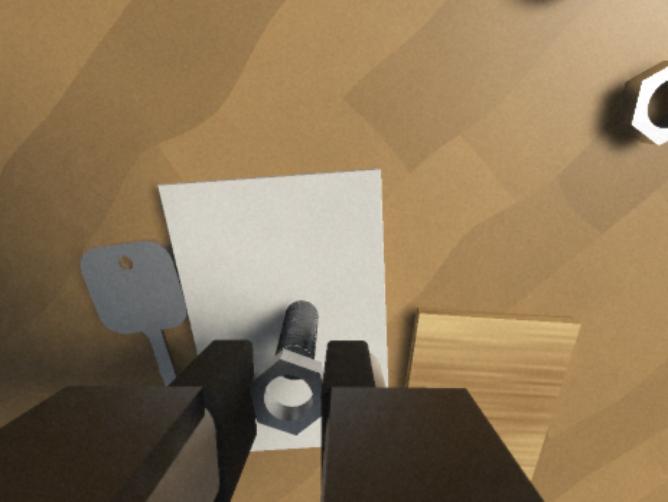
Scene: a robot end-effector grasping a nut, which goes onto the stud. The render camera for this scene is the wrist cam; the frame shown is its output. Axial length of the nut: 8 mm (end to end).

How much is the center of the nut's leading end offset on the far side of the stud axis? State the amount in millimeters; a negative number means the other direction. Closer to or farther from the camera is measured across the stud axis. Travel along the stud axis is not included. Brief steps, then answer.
Leading end at [291, 385], stud at [293, 363]
Gap along the axis ≈ 4.9 mm
Pushed straight on, it lands at [293, 375]
Its miss has a component of 11.4 px further from the camera
Scale that way ≈ 3.54 px/mm
Offset = 11.4 / 3.54 = 3.2 mm
Answer: 3.2
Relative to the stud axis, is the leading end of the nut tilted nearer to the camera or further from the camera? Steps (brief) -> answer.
If it were straight, the nut would be seen about 31° from end-on
It's seen about 20° from end-on
Its rear end leans 31 - 20 = 11° nearer to the camera, so its leading end points further from the camera
Answer: Further
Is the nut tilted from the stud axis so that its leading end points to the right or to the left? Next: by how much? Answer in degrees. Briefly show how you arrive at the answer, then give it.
Leading end at [291, 385]
10 mm back along its center line: [287, 400]
If it were straight, that would be at [287, 408]
The difference has a component of 1.5 px to the left
At about 4.57 px/mm, that's 1.5 / 4.57 = 0.3 mm
Its rear end leans asin(0.3 / 10) = 2° that way, so its leading end points to the right
Answer: 2° right
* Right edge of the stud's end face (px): [313, 367]
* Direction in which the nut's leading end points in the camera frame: [-0.02, -0.29, 0.96]
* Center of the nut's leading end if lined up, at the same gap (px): [292, 373]
